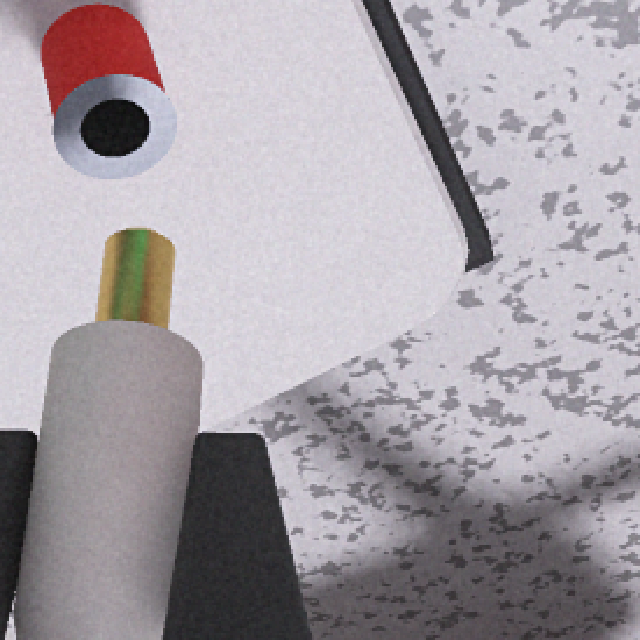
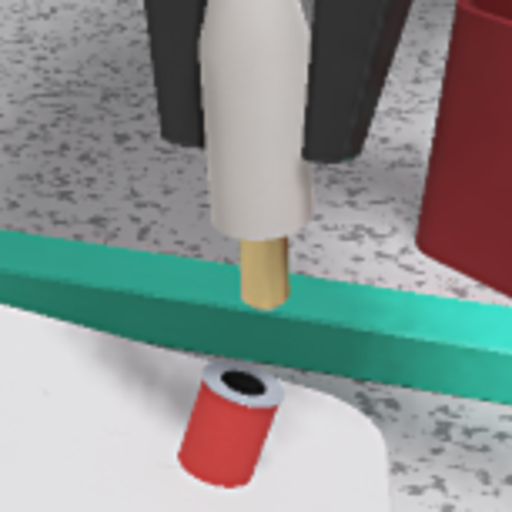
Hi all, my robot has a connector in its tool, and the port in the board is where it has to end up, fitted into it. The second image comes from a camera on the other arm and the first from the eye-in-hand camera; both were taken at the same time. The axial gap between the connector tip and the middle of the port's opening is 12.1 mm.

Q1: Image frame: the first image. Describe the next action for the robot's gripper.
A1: Tilt the connector's back end 17° right and 13° closer to the camera, pivoting on its tip. Shift the connector 2.4 mm closer to the camera. Then guide it straight in.
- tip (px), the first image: (141, 241)
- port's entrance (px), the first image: (115, 128)
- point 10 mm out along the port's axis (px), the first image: (134, 200)
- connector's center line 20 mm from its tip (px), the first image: (115, 471)
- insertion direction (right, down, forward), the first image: [-0.26, -0.66, 0.70]
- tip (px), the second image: (266, 300)
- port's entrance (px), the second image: (243, 383)
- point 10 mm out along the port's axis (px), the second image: (269, 310)
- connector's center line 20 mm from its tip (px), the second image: (258, 139)
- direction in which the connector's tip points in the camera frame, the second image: [0.14, 0.78, 0.61]
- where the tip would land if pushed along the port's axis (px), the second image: (235, 390)
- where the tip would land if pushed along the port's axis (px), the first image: (118, 152)
